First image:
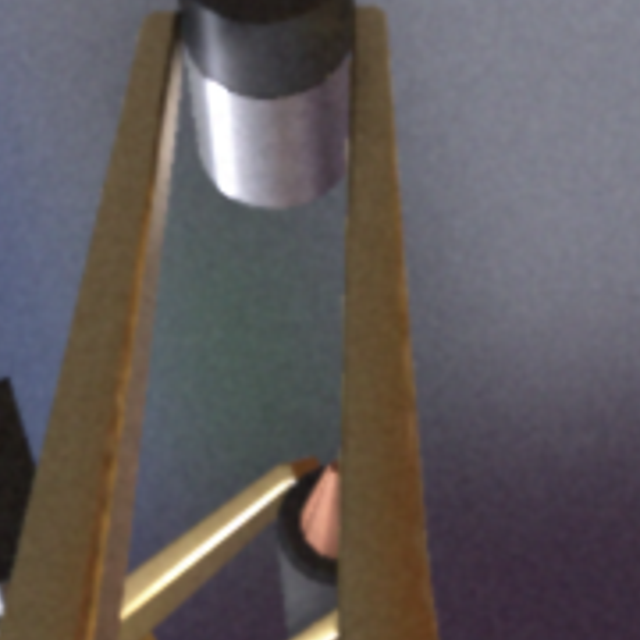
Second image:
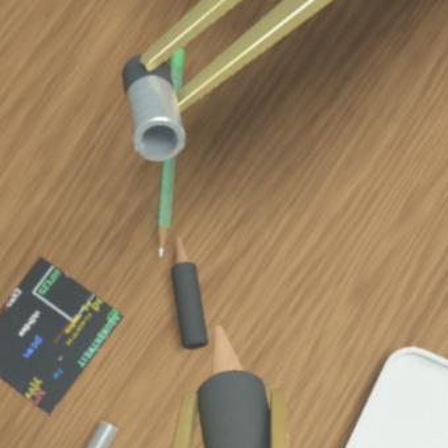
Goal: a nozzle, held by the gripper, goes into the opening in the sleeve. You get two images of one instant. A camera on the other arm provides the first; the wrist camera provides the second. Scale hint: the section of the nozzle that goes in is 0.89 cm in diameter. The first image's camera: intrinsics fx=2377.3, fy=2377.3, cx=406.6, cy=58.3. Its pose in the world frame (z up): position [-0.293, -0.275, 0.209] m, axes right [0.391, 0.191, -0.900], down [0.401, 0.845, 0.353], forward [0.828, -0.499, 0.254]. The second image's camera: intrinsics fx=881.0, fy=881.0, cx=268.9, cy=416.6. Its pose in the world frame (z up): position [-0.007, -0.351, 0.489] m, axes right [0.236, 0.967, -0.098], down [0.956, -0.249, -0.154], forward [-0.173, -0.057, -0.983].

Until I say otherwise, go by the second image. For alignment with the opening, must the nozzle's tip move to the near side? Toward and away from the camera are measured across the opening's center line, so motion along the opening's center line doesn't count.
yes

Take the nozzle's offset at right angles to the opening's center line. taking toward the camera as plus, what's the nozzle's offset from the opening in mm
-3 mm

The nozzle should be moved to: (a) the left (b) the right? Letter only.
a

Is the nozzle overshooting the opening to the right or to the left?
right

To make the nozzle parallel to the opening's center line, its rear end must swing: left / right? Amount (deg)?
right, 1.3 degrees

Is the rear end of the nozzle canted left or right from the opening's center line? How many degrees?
left, 1.3 degrees
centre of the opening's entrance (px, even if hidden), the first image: (278, 139)
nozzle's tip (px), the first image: (338, 466)
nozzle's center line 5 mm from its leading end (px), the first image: (339, 482)
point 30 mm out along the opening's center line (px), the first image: (291, 293)
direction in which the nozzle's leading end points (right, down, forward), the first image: [0.01, -0.51, -0.86]
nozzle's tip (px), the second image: (218, 327)
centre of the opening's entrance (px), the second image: (159, 140)
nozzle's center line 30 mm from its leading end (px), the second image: (238, 437)
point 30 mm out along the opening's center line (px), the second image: (175, 218)
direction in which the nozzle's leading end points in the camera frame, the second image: [-0.17, -0.81, 0.56]
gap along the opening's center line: 65 mm
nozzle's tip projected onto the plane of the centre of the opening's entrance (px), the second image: (178, 145)
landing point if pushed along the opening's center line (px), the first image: (321, 176)

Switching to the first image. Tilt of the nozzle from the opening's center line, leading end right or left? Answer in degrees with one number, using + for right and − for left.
0.2
